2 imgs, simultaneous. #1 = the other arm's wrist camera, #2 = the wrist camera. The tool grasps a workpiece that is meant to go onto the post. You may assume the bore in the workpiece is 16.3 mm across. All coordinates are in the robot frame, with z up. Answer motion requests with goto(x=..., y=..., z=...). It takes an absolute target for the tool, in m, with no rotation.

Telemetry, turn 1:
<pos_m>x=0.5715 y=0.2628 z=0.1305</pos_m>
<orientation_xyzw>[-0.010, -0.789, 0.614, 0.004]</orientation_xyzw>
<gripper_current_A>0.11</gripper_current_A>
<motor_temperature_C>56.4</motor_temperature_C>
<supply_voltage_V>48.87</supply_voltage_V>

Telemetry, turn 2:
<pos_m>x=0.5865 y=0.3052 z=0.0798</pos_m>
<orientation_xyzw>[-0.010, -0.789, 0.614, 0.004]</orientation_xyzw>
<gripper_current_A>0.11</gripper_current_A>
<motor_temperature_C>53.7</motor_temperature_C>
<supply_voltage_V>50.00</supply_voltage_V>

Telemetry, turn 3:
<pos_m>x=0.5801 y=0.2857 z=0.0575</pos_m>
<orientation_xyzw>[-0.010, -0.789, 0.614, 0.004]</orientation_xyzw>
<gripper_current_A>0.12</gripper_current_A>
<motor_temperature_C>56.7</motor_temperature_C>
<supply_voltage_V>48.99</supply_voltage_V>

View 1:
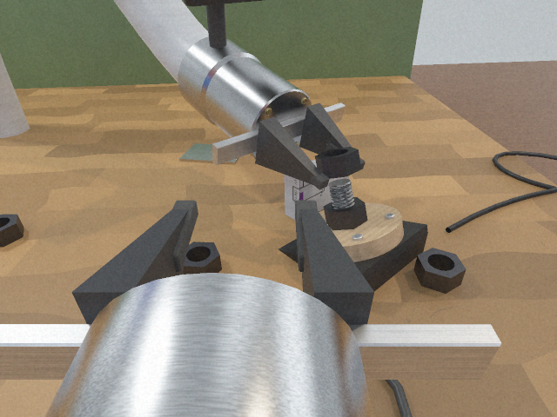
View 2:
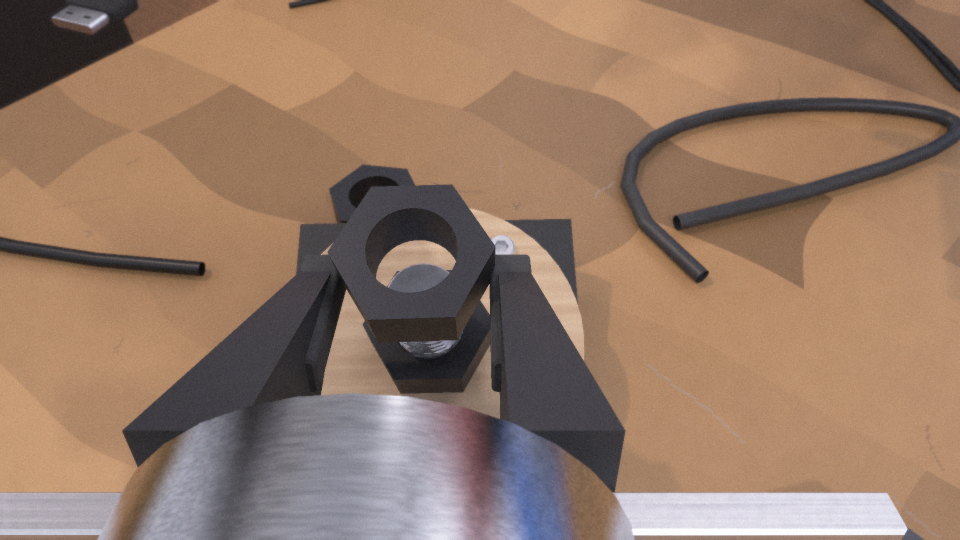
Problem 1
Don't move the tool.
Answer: goto(x=0.5801, y=0.2857, z=0.0575)
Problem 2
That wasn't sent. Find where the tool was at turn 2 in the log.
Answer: x=0.5865 y=0.3052 z=0.0798
